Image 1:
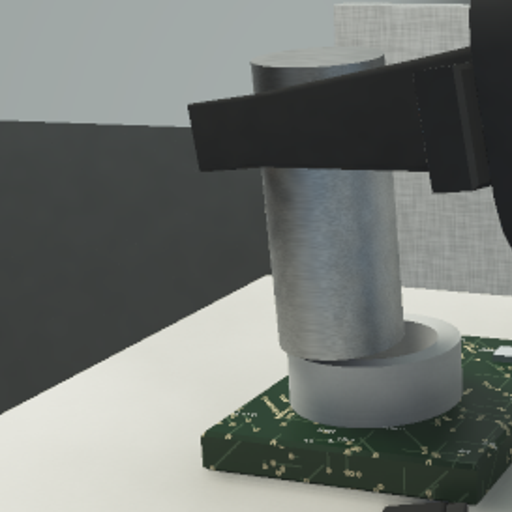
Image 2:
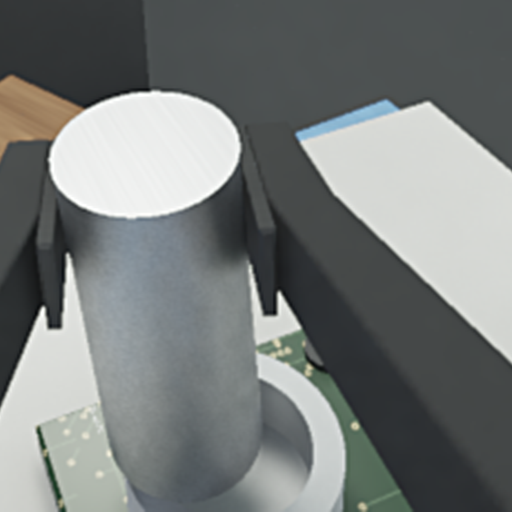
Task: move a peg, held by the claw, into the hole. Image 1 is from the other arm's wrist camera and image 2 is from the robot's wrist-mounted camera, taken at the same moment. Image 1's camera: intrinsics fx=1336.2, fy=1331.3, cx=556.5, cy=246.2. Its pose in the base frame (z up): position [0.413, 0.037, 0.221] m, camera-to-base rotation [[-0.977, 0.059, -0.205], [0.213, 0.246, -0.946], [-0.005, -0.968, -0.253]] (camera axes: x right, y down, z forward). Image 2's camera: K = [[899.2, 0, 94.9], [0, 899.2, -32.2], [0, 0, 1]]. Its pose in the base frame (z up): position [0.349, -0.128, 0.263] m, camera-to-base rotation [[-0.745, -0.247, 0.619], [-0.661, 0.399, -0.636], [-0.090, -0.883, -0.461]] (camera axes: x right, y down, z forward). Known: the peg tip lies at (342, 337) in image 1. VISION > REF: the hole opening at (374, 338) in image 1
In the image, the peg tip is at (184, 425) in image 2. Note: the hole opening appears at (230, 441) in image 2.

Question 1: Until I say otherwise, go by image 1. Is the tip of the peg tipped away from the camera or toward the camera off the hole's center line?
Away

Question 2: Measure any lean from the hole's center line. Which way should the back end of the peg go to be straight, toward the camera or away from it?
Away from the camera, by 2°.

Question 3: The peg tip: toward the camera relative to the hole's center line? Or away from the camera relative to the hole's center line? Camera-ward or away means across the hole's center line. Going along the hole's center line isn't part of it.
Toward

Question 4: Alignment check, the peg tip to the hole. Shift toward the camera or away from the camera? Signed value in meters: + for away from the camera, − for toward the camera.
0.0033

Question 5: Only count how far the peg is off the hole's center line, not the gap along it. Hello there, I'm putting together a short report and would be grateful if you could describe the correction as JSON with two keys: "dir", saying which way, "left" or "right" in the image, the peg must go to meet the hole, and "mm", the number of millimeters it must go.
{"dir": "right", "mm": 5.7}

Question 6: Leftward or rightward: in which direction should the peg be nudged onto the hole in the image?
Rightward
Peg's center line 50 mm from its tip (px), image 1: (318, 57)
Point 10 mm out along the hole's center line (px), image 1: (372, 285)
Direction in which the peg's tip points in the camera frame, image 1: [0.03, 0.96, 0.29]
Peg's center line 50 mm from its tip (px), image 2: (143, 150)
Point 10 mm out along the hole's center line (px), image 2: (229, 394)
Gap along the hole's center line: 0.0016 m
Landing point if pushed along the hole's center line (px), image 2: (184, 433)
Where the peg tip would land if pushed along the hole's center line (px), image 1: (342, 345)
